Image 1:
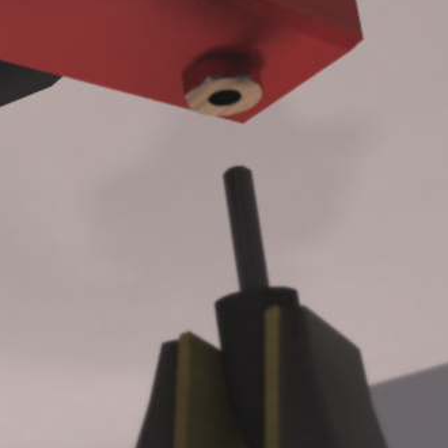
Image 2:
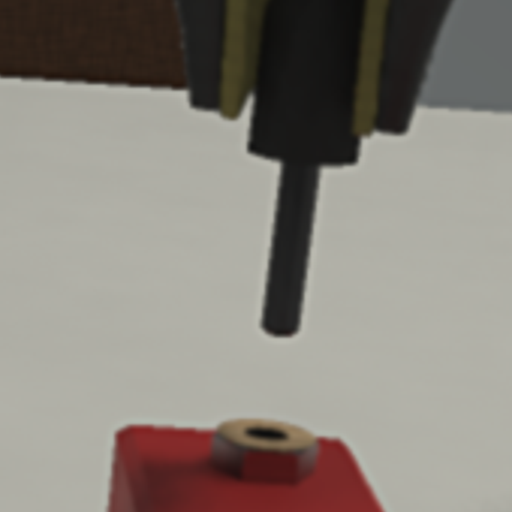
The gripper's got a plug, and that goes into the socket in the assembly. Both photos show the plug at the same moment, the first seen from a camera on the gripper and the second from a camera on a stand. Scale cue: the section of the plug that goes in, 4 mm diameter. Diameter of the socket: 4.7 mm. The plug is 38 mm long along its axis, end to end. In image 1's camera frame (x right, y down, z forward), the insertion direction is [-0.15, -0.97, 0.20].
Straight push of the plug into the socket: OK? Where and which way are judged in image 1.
Yes. It's lined up and straight, so guide it straight in.
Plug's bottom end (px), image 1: (236, 169)
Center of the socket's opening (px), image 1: (224, 97)
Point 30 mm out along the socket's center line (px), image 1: (256, 309)
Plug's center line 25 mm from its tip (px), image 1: (264, 351)
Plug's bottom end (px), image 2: (279, 333)
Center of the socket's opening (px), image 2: (266, 434)
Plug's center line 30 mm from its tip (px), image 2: (318, 29)
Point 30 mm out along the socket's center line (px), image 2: (304, 141)
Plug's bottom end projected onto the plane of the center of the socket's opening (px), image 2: (266, 433)
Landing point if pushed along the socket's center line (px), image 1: (225, 98)
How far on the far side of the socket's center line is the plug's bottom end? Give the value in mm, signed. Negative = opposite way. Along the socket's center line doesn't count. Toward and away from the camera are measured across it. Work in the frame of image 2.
0
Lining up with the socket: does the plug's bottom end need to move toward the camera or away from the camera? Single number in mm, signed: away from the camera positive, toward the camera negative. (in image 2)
0
